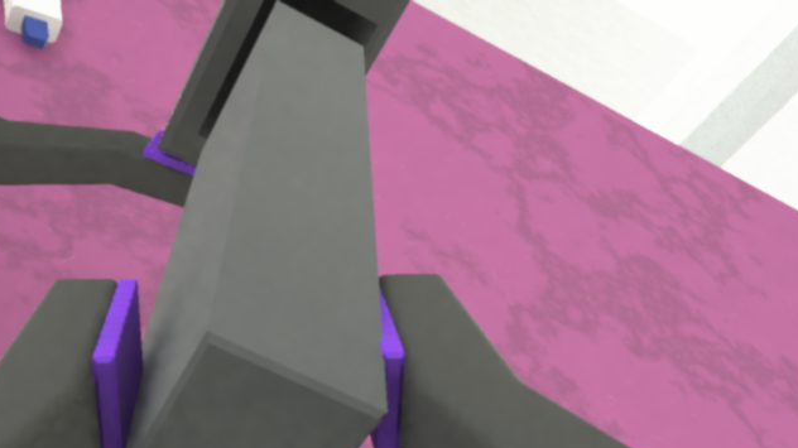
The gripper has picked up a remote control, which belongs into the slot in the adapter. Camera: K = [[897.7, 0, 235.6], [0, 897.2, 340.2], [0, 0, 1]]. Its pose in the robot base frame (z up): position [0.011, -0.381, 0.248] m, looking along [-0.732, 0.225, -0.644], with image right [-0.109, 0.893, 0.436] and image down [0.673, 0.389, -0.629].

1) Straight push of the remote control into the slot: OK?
Yes. It's lined up and straight, so push it straight in.

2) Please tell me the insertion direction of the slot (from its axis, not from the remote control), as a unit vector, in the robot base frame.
[-0.99, 0.05, -0.12]

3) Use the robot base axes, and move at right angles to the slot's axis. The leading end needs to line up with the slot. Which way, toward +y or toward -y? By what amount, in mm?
0 mm

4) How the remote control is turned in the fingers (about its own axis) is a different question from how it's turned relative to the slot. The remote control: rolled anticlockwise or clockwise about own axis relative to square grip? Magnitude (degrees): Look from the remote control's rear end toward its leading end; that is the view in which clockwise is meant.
clockwise, 27°

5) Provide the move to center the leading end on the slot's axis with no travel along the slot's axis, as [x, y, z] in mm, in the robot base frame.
[0.0, 0.4, 0.0]
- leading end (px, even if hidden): (279, 100)
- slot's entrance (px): (283, 82)
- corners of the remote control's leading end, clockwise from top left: (278, 4), (358, 46), (279, 185), (206, 149)
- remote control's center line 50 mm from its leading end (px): (261, 212)
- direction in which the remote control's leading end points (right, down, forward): [0.09, -0.58, 0.81]
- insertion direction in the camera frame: [0.10, -0.57, 0.82]
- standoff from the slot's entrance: 12 mm
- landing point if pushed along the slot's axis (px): (282, 81)
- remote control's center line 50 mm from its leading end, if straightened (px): (261, 210)
